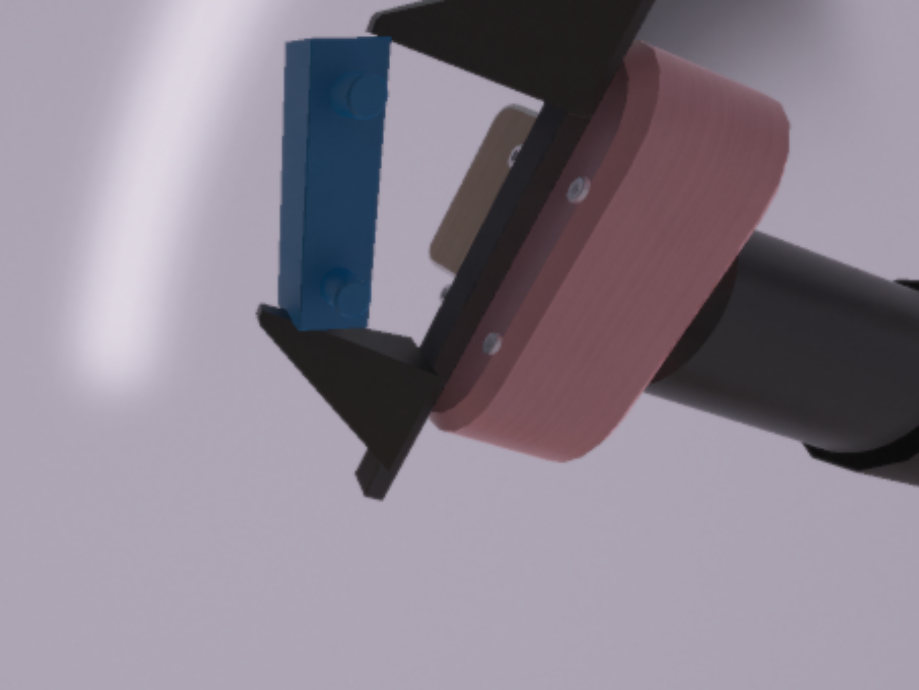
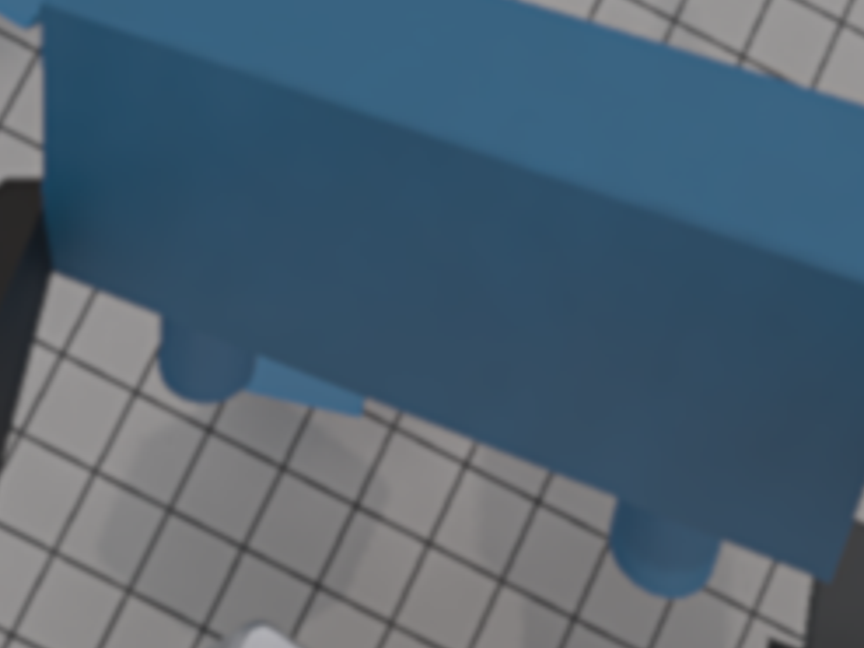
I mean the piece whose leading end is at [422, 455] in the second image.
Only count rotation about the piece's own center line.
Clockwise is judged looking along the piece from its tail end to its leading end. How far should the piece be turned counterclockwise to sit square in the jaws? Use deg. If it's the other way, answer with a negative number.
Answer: +19.0
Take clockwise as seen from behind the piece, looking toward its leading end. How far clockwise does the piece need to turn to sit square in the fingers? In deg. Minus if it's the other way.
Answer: -19.0
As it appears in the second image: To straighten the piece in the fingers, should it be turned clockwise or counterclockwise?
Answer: Counterclockwise
